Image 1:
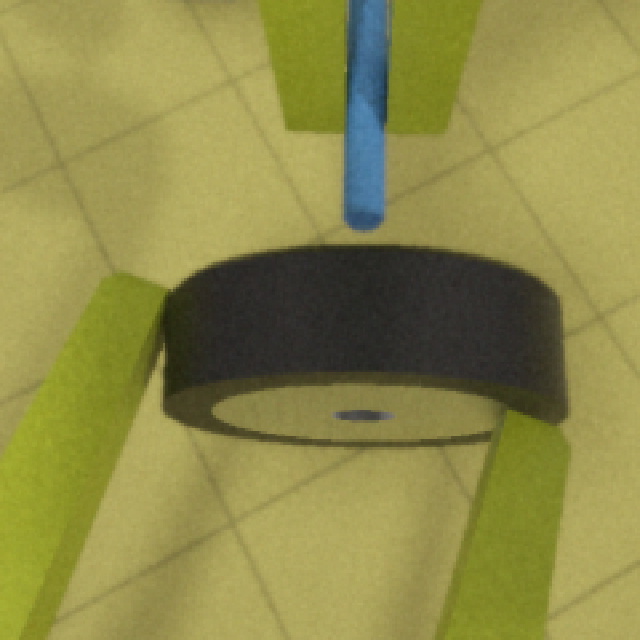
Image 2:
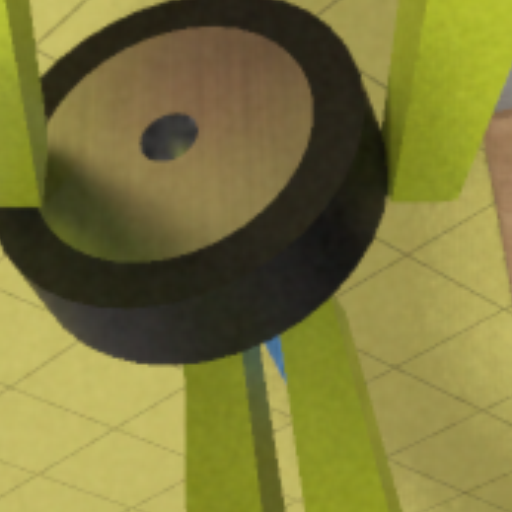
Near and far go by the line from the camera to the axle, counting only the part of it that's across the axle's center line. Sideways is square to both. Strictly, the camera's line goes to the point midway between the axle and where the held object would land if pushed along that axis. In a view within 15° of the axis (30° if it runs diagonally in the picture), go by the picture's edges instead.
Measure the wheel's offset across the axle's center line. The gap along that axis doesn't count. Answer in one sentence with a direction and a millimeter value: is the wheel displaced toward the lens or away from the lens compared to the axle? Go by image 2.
It is displaced 1 mm toward the lens.
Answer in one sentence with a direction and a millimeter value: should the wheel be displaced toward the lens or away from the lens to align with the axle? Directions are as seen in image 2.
It should be displaced 1 mm away from the lens.
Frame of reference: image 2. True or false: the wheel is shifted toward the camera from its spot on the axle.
True
